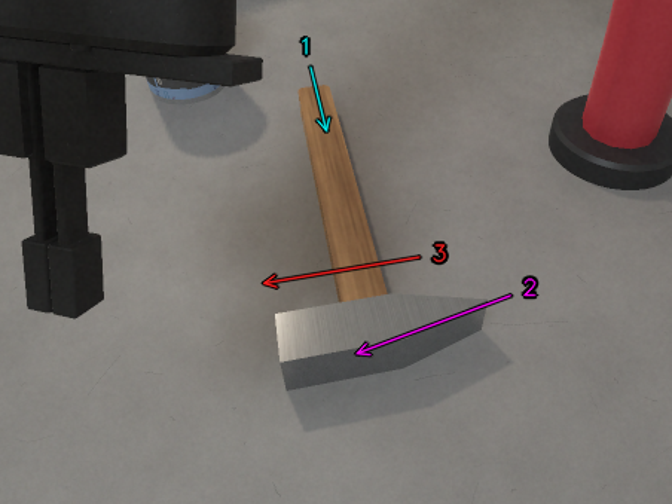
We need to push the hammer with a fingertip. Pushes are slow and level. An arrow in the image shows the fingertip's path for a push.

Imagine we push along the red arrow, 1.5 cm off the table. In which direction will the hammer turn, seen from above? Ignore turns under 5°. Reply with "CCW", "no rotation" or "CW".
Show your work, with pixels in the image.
The push goes from [419, 257] to [264, 283].
In the image, it goes mostly left.
The center of mass is at [360, 315].
The push's line passes above the center of mass.
Pushing left, above the center of mass, turns it counterclockwise.
Answer: CCW
